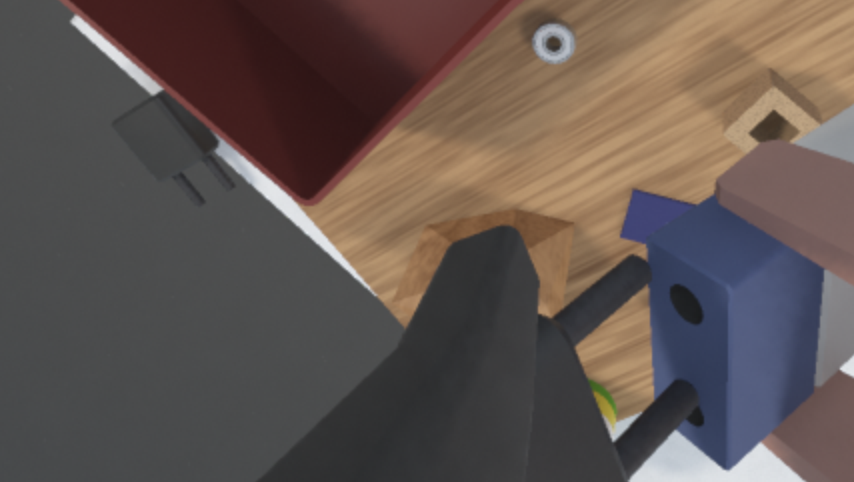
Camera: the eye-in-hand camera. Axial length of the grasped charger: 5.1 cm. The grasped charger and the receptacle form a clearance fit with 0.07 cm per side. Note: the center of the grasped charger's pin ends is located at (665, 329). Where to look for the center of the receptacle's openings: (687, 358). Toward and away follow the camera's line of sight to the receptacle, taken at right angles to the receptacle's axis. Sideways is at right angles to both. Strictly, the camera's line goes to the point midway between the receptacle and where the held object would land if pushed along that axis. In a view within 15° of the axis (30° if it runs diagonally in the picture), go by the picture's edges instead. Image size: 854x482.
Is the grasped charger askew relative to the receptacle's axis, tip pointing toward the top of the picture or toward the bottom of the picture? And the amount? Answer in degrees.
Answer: 5° up
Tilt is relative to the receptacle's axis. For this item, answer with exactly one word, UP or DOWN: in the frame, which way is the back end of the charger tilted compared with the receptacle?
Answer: DOWN
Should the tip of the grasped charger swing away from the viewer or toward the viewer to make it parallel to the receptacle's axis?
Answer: toward
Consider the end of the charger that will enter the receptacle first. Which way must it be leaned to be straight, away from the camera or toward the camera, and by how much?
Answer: Toward the camera, 5°
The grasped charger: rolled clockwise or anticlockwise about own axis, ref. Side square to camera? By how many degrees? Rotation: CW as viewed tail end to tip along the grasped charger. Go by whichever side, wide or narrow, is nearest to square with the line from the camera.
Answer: 36° clockwise
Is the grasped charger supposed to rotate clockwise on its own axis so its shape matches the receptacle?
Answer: yes
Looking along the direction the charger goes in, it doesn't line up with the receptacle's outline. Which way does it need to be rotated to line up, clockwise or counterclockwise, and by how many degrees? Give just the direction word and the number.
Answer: clockwise 22
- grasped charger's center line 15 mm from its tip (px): (590, 400)
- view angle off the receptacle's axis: 60°
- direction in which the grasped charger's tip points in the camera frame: [0.69, -0.39, 0.61]
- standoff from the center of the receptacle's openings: 0.7 mm
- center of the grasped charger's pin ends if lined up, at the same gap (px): (683, 361)
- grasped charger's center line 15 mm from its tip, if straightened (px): (579, 393)
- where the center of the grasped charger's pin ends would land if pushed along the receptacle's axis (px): (668, 327)
